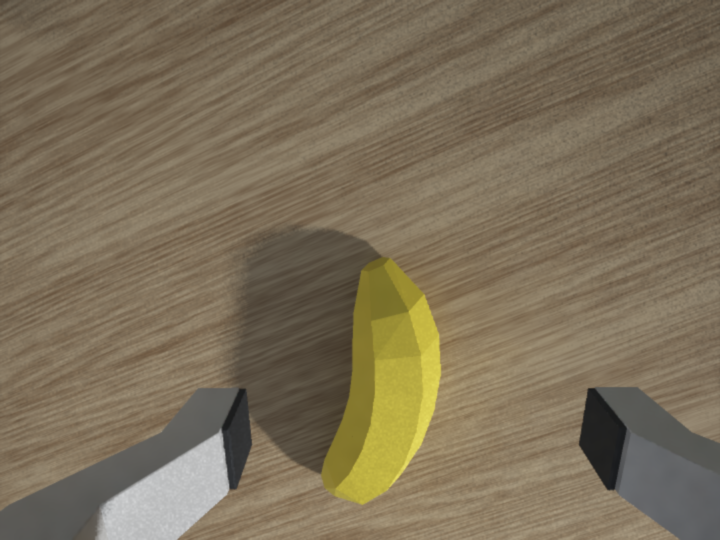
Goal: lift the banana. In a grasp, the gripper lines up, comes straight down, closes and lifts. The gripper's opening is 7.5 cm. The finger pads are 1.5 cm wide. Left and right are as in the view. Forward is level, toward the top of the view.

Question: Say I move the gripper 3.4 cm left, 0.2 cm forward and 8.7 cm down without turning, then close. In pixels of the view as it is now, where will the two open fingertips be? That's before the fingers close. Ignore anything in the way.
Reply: [215, 279] and [402, 278]

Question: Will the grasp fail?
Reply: Yes

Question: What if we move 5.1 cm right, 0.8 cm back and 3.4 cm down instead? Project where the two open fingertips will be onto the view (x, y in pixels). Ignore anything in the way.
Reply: [447, 372] and [700, 371]

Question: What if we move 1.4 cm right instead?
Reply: [313, 417] and [647, 416]

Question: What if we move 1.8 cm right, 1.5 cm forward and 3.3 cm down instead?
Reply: [336, 301] and [603, 300]

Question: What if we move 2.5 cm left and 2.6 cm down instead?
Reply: [184, 357] and [451, 356]

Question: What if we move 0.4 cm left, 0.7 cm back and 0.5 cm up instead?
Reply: [230, 456] and [569, 456]

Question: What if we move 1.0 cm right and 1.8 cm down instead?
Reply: [304, 375] and [593, 375]

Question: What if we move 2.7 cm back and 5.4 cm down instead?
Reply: [291, 388] and [504, 387]
